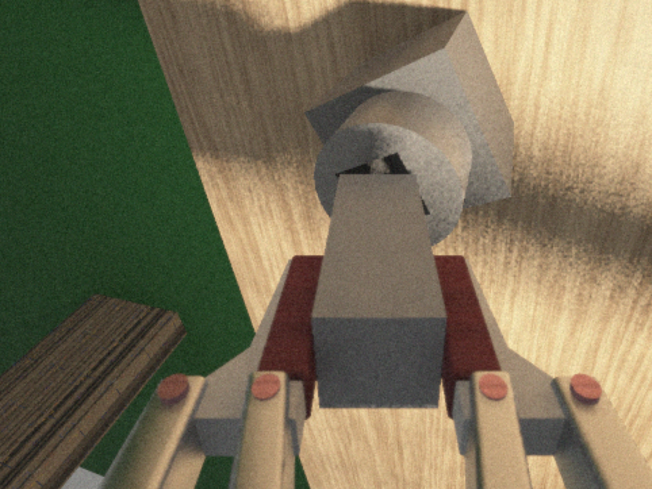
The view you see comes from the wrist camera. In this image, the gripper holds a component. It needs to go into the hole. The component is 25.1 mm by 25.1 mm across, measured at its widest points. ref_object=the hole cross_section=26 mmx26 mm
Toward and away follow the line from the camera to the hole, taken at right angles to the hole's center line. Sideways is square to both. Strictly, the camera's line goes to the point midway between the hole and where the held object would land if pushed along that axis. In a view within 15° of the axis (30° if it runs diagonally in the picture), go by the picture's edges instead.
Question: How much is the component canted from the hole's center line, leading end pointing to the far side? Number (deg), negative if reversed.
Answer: 14

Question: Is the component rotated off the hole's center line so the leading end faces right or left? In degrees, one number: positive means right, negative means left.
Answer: -13

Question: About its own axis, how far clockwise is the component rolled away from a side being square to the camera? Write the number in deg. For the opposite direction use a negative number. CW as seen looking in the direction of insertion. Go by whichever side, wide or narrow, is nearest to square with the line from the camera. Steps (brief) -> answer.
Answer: Across its leading end, its midline runs from (341, 207) to (414, 207)
Square to the camera, that would run from (341, 207) to (414, 207)
So it's rolled about 0°
Final answer: 0

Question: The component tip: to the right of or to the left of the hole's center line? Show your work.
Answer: Leading end at (377, 207), hole at (382, 193)
Gap along the axis ≈ 6.8 mm
Pushed straight in, it lands at (383, 196)
Its miss has a component of 2.1 px right
Scale that way ≈ 2.82 px/mm
Offset = 2.1 / 2.82 = 0.7 mm
Final answer: Right

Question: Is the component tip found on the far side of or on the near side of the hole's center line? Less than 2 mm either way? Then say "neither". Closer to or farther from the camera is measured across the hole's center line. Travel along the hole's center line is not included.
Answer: neither

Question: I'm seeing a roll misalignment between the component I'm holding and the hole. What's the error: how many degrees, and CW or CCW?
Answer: 28° CW

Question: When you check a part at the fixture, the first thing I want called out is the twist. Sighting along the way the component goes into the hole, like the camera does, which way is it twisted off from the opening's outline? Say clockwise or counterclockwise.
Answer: clockwise
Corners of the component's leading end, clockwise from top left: (339, 174), (415, 174), (413, 238), (342, 238)
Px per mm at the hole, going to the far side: 2.2
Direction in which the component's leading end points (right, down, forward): [0.00, -0.40, 0.92]
